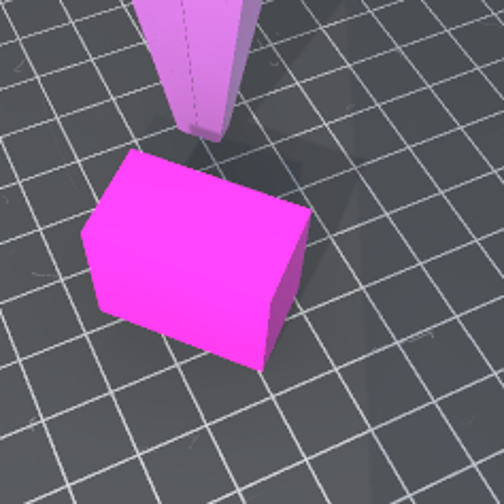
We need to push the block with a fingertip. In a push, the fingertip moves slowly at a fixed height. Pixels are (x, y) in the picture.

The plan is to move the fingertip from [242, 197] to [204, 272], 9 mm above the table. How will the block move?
It slides along with almost no turn.
